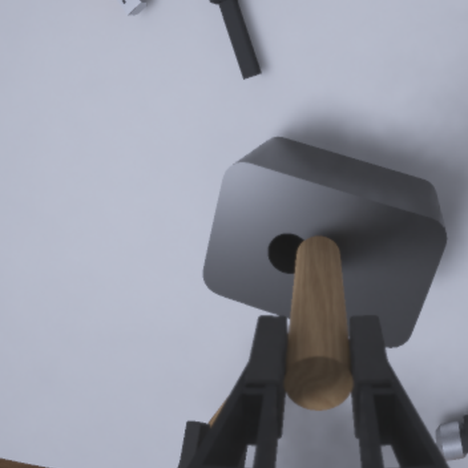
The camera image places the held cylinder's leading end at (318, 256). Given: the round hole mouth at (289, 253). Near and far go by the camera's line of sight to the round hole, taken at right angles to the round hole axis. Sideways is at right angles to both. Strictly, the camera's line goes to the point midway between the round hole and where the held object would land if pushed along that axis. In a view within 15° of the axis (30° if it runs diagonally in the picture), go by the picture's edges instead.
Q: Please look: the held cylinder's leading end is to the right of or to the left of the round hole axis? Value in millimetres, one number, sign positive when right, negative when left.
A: 8.7
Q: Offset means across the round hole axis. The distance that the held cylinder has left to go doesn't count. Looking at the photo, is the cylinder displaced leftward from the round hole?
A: No
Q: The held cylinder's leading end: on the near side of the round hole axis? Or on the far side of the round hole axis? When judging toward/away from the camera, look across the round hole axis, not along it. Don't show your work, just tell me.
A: near side
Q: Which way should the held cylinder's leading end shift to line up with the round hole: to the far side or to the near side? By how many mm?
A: 4.9 mm to the far side
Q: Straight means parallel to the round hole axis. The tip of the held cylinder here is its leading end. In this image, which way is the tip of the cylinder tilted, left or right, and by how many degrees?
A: Left, 8 degrees
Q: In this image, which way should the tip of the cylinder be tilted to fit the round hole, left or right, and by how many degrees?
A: Right, 8 degrees
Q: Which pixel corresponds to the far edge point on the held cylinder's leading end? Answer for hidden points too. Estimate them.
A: (309, 274)
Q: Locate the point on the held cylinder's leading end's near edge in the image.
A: (327, 237)
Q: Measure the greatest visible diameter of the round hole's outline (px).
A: 44
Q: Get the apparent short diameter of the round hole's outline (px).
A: 40
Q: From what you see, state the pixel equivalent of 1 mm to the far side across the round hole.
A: 2.8
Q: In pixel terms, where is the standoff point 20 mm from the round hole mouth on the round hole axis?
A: (275, 279)
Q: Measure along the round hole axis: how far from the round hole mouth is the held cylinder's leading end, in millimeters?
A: 2.9 mm
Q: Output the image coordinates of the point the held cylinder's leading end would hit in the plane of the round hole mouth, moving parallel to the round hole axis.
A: (319, 252)
